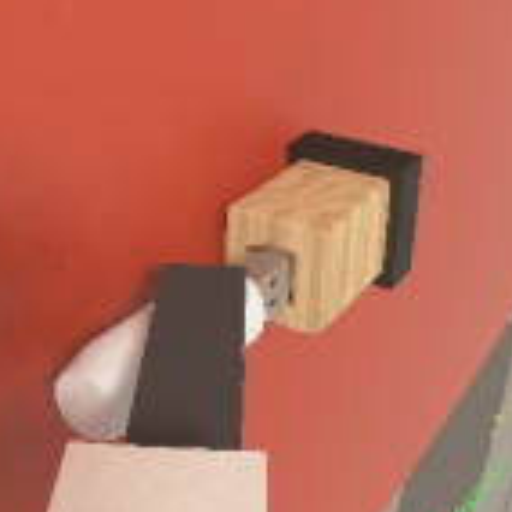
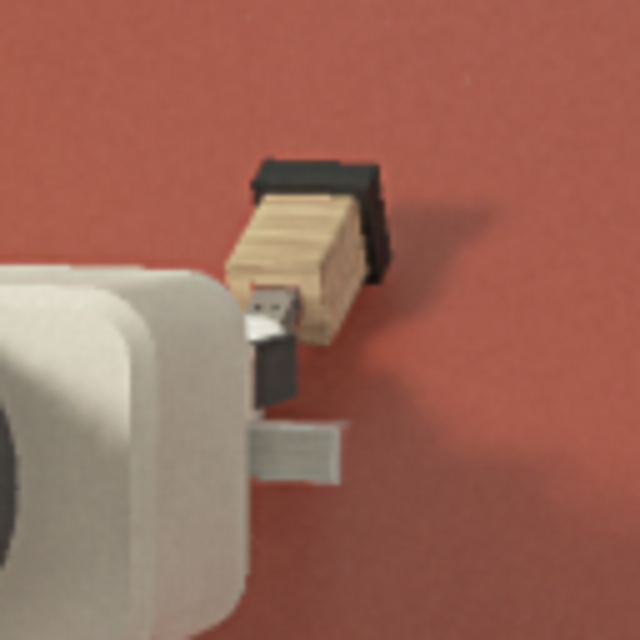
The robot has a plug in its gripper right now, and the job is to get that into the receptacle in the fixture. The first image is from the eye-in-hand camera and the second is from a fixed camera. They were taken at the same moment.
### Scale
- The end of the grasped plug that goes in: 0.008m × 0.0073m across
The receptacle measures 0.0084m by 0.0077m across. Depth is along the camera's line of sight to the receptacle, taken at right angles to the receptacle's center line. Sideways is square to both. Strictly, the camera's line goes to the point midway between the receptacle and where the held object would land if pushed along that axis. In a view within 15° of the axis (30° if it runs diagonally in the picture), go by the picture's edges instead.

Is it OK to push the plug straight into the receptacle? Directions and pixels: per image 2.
Yes. It's lined up and straight, so push it straight in.
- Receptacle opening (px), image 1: (271, 272)
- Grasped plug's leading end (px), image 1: (271, 273)
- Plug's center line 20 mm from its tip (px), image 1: (200, 325)
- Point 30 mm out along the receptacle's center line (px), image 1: (164, 356)
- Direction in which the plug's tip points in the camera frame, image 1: [0.53, -0.20, 0.83]
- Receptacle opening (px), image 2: (278, 304)
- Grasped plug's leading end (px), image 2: (278, 305)
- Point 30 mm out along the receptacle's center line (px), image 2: (231, 394)
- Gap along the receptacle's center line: 0.3 mm
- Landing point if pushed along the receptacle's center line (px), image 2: (279, 304)
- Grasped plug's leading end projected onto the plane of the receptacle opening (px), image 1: (271, 272)

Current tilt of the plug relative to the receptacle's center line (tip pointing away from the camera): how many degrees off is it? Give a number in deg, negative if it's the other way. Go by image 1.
-0.8
